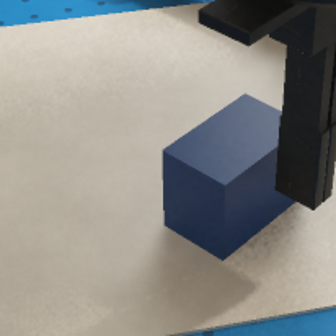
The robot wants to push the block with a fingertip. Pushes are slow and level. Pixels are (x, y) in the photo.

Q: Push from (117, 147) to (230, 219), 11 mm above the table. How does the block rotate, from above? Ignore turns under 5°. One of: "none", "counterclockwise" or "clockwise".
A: counterclockwise
